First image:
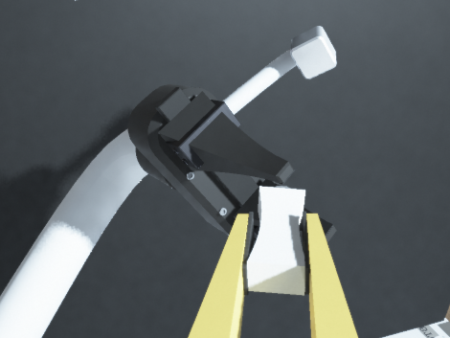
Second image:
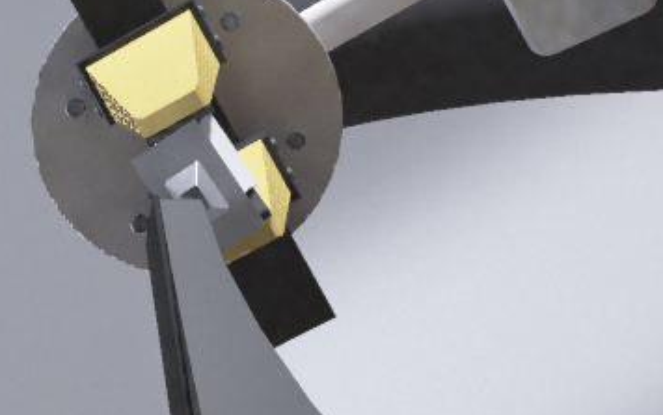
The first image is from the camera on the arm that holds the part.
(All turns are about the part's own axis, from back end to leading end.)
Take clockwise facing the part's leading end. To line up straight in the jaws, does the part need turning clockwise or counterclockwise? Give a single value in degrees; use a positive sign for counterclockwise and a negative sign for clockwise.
-5
